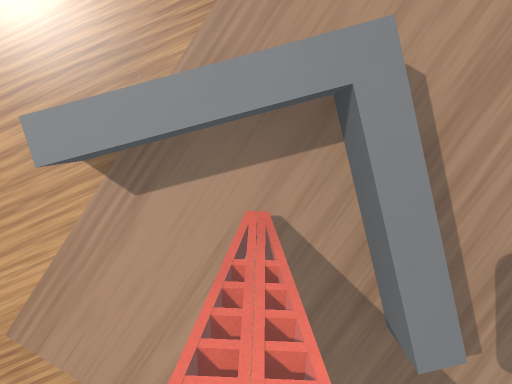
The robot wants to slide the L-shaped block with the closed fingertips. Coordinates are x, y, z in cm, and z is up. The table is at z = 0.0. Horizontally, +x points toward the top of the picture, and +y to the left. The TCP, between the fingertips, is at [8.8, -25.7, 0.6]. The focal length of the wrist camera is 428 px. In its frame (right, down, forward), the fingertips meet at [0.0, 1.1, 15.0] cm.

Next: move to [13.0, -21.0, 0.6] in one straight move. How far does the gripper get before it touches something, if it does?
About 3.7 cm

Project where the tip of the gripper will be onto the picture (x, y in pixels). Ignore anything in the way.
[119, 101]
